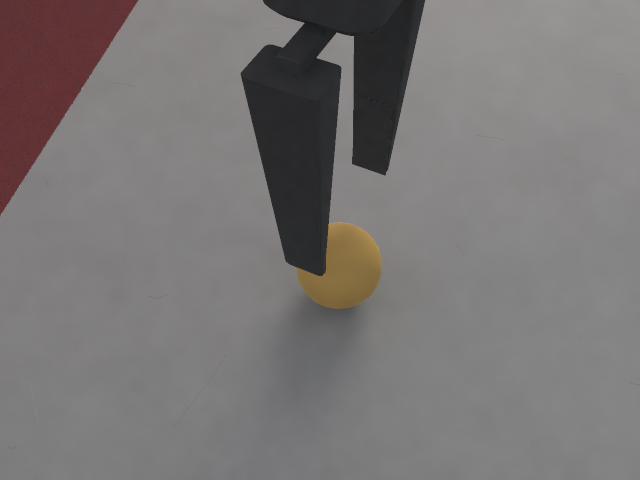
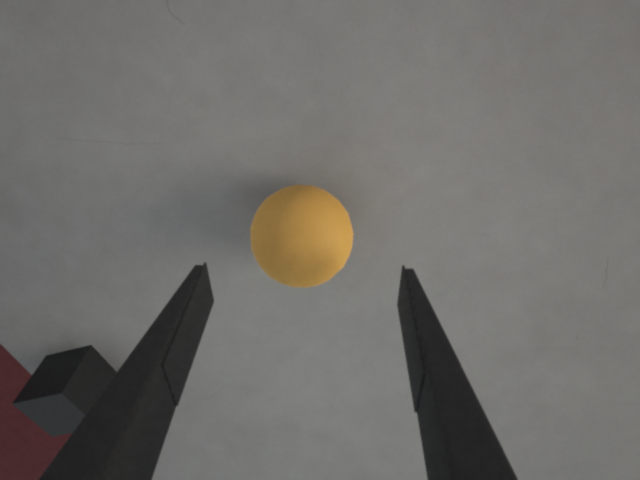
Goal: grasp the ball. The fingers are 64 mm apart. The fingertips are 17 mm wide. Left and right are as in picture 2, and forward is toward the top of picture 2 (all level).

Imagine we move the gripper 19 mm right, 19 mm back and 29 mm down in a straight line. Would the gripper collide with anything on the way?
Yes.
